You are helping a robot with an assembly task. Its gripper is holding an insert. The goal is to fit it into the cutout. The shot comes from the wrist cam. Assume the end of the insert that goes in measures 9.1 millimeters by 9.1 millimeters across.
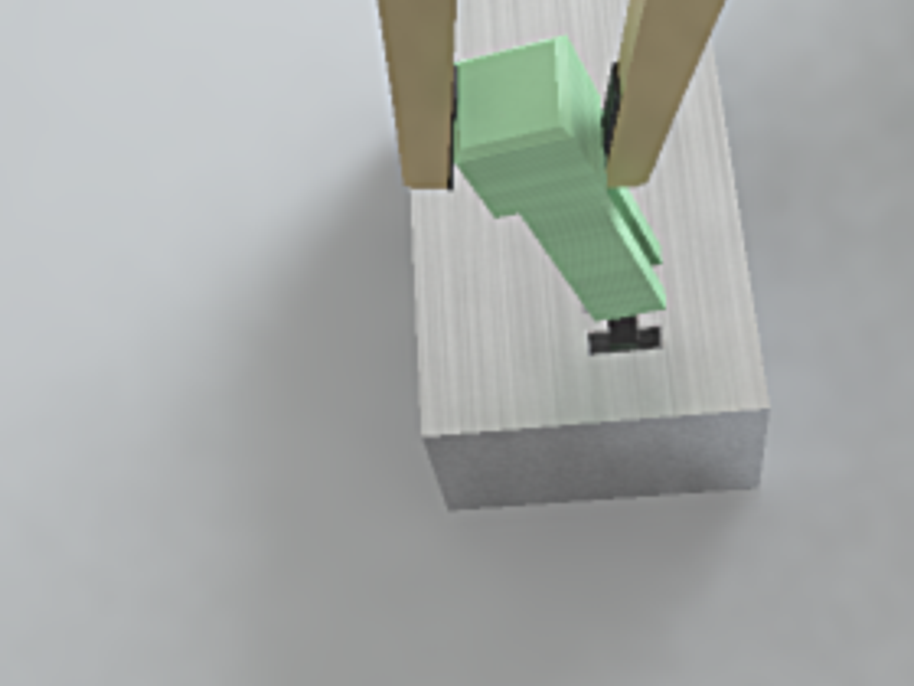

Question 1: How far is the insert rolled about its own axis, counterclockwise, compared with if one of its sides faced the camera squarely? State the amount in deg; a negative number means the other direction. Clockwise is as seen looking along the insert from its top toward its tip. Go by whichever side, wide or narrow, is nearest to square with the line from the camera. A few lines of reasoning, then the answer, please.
Across its tip, its midline runs from (592, 289) to (663, 277)
Square to the camera, that would run from (596, 302) to (659, 264)
So it's rolled about 24° clockwise
Answer: -24

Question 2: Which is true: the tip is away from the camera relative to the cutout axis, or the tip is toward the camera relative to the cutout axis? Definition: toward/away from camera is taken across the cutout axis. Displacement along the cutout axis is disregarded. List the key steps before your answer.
Tip at (627, 283), cutout at (622, 318)
Gap along the axis ≈ 14.7 mm
Pushed straight in, it lands at (630, 333)
Its miss has a component of 15.6 px toward the camera
Scale that way ≈ 6.7 px/mm
Offset = 15.6 / 6.7 = 2.3 mm
Answer: Toward

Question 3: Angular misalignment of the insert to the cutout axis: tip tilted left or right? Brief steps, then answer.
Tip at (627, 283)
30 mm back along its center line: (555, 169)
If it were straight, that would be at (621, 159)
The difference has a component of 66.8 px left
At about 9.16 px/mm, that's 66.8 / 9.16 = 7.3 mm
Its top leans asin(7.3 / 30) = 14° that way, so its tip points right
Answer: Right
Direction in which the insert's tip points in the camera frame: [0.44, 0.43, 0.79]
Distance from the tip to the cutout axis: 2.5 mm
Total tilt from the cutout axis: 14°
